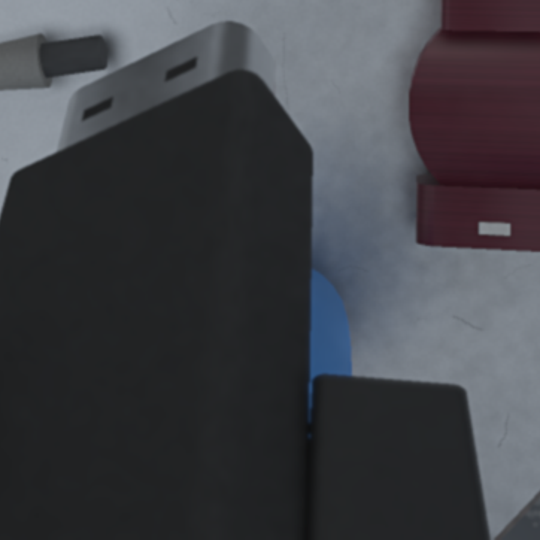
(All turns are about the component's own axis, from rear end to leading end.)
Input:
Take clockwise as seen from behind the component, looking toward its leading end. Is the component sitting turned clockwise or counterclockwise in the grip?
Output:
counterclockwise
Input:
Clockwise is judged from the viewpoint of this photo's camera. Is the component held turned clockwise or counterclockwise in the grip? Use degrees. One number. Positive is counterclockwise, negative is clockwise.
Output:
31
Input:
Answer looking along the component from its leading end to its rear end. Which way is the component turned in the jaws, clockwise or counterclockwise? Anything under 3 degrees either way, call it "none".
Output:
clockwise
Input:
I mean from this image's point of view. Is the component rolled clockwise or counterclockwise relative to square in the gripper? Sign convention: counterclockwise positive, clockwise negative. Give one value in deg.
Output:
31
